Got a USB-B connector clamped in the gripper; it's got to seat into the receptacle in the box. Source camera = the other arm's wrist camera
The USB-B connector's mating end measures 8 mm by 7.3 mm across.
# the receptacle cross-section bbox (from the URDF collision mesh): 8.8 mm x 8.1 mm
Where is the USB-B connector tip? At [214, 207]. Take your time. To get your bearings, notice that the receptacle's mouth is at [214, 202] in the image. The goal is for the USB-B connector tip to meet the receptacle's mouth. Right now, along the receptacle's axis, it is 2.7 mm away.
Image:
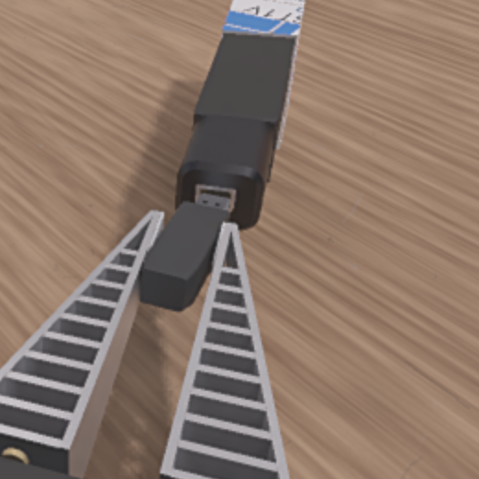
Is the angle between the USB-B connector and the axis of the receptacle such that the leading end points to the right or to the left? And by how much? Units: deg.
right, 7°
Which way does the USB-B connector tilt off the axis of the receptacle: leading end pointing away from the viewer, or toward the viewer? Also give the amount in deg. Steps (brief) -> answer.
Leading end at [214, 207]
50 mm back along its center line: [163, 288]
If it were straight, that would be at [183, 317]
The difference has a component of 20.2 px toward the viewer
At about 3.18 px/mm, that's 20.2 / 3.18 = 6.4 mm
Its back end leans asin(6.4 / 50) = 7° that way, so its leading end points away from the viewer
=> away, 7°
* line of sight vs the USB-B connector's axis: 27°
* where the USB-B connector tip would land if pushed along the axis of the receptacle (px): [215, 201]
